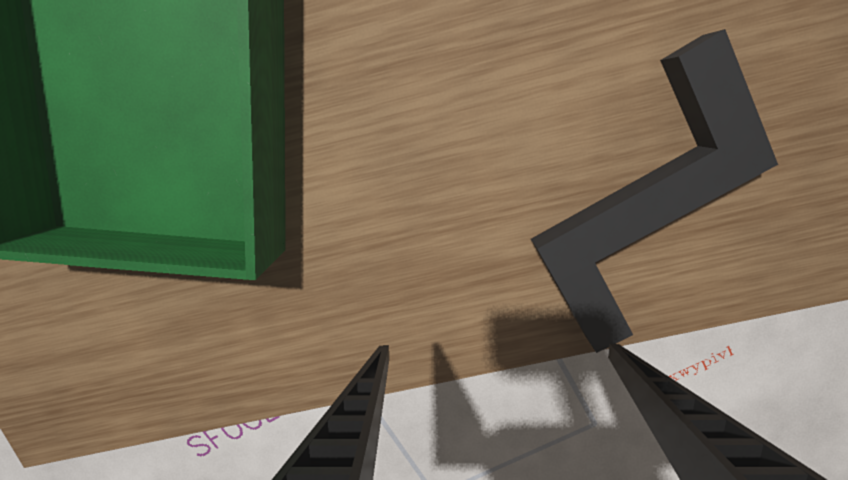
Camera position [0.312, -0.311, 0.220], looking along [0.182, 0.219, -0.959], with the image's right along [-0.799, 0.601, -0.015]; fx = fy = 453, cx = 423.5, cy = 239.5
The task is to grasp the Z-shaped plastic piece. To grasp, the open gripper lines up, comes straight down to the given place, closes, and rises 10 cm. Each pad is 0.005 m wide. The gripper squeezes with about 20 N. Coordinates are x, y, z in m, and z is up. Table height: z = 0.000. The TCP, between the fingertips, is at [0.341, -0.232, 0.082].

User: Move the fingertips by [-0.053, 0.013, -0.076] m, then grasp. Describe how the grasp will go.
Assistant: It's held firmly, and lifts cleanly.
